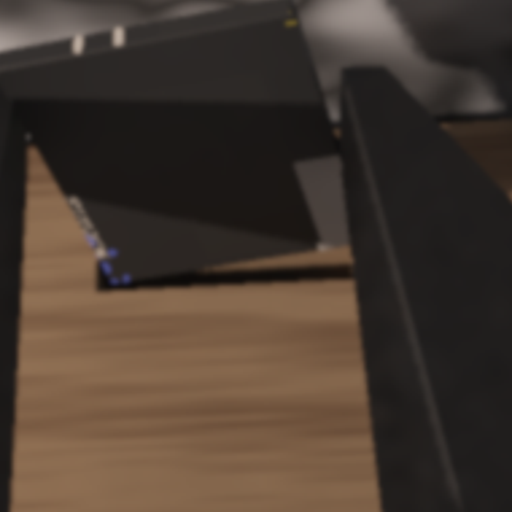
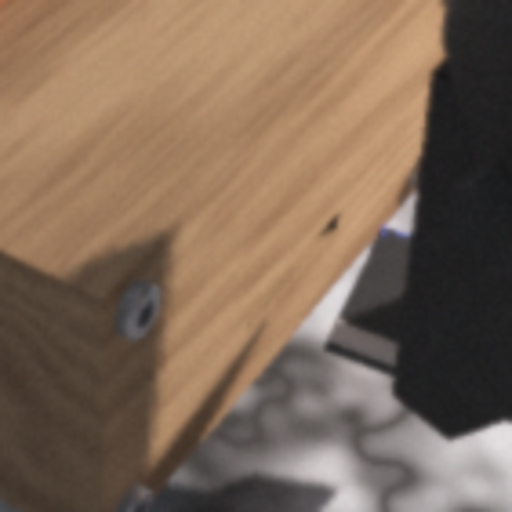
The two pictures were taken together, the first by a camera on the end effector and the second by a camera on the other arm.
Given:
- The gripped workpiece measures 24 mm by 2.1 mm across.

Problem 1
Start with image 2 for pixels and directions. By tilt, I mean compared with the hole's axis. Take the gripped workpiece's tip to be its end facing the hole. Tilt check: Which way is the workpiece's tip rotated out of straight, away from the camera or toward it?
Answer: The tip is rotated 11° toward the camera.

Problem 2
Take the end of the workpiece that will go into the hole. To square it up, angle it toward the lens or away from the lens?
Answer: Away from the lens

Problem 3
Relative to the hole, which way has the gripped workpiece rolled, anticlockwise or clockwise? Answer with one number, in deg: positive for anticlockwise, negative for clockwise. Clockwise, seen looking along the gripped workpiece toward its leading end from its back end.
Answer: 1

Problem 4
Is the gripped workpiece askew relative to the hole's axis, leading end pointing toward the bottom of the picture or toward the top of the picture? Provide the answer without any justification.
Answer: down

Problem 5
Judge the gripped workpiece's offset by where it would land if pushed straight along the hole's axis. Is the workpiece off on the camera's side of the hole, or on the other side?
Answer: the camera's side
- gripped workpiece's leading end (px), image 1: (237, 255)
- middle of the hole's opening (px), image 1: (223, 269)
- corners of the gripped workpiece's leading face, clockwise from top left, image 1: (113, 265), (365, 224), (367, 244), (113, 284)
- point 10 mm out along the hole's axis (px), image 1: (216, 220)
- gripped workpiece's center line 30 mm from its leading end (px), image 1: (146, 49)
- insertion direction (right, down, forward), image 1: [0.09, 0.61, 0.79]
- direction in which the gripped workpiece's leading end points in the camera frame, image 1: [0.26, 0.66, 0.71]
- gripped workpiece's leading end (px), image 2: (353, 285)
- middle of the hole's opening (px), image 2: (294, 269)
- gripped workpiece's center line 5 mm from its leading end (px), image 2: (387, 298)
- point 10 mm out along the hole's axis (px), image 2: (357, 297)
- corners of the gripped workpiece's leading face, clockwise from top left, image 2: (382, 224), (378, 235), (322, 350), (325, 339)
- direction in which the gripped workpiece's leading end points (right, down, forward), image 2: [-0.91, -0.38, 0.17]
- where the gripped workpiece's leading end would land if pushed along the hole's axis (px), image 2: (290, 257)
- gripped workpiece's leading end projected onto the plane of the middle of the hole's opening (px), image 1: (243, 302)
